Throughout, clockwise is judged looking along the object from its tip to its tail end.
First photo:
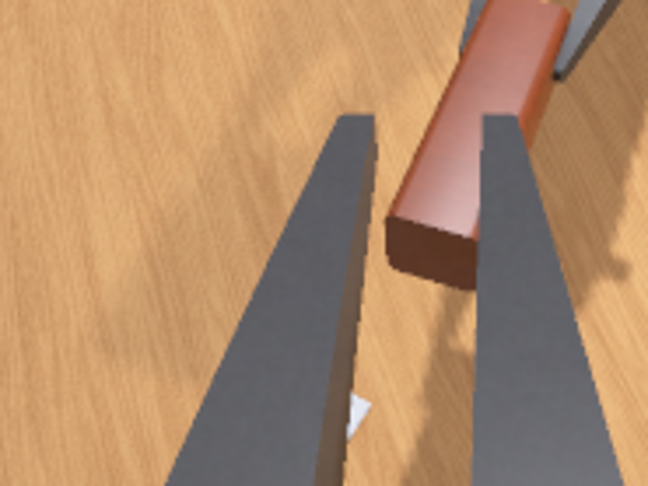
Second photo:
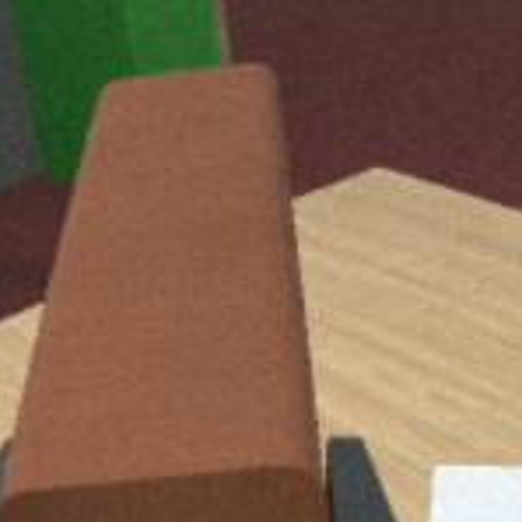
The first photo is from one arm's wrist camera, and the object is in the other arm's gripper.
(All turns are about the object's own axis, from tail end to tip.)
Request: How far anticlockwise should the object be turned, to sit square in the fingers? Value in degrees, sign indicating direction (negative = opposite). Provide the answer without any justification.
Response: 6
